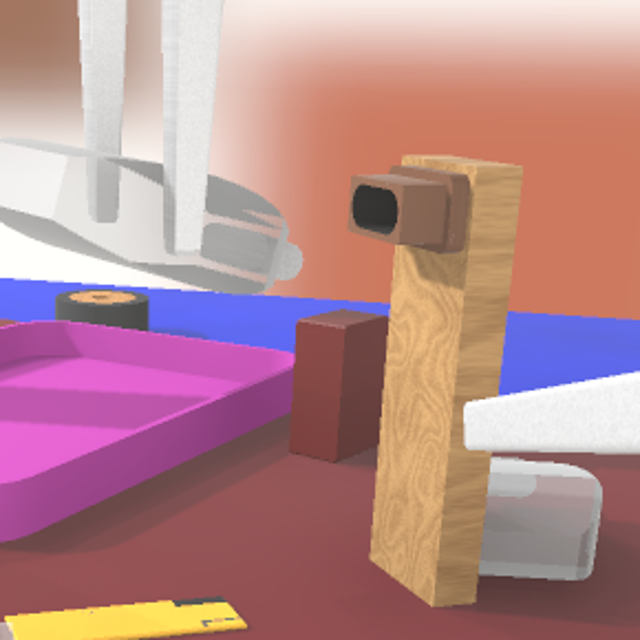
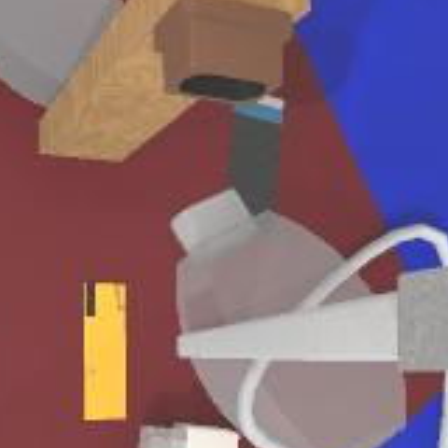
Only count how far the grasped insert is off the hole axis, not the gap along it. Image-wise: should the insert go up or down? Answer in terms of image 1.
Up
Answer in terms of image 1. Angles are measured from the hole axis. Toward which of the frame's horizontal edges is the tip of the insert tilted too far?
Toward the bottom edge
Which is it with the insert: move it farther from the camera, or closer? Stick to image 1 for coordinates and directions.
Move it closer to the camera, 1 mm.
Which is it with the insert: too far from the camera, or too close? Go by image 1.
Too far from the camera, 1 mm.
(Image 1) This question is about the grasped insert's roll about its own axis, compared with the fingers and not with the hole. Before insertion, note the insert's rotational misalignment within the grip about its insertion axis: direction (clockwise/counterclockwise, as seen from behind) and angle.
Counterclockwise, 4°
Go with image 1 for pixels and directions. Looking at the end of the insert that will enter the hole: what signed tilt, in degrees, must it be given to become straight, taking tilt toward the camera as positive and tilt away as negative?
27°
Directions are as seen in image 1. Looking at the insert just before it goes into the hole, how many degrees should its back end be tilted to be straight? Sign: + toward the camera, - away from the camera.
-27°
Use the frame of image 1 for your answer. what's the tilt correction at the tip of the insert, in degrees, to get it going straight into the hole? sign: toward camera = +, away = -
+27°
